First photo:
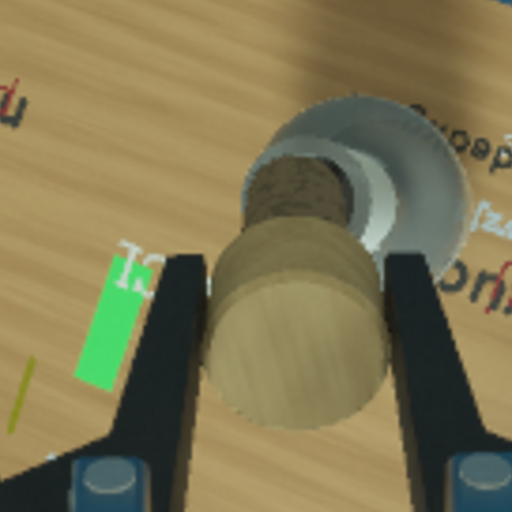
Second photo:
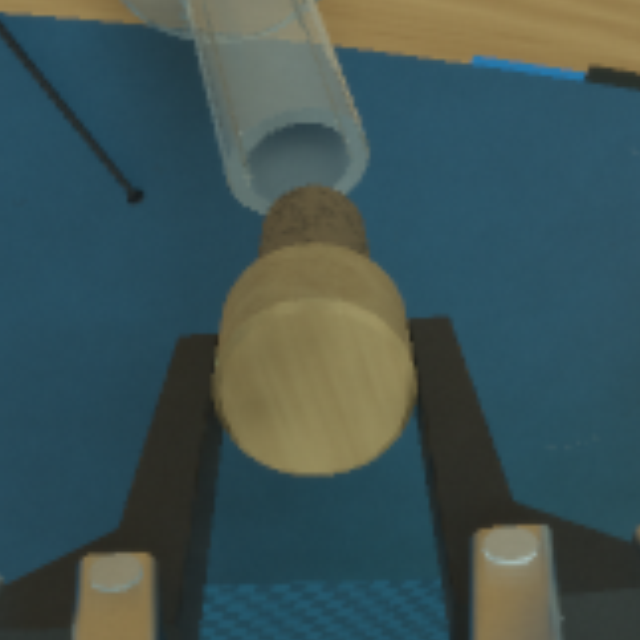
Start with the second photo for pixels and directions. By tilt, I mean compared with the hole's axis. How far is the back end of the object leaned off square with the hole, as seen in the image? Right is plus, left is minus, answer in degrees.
-6°

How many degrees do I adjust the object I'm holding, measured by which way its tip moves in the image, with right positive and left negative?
-6°

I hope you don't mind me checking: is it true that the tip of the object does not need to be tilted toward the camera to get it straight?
No

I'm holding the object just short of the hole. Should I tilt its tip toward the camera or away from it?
Toward the camera.
